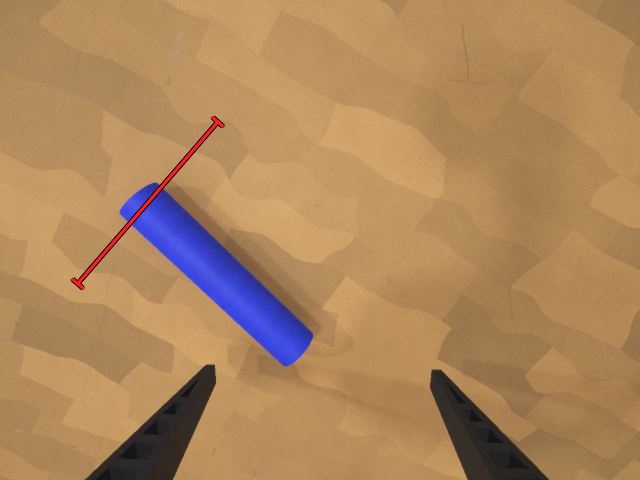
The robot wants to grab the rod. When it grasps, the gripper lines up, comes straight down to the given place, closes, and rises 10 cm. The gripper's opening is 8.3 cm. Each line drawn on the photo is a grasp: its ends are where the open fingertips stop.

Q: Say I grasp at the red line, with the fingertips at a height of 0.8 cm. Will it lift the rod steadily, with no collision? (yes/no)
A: yes

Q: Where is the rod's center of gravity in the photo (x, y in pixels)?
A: (222, 277)
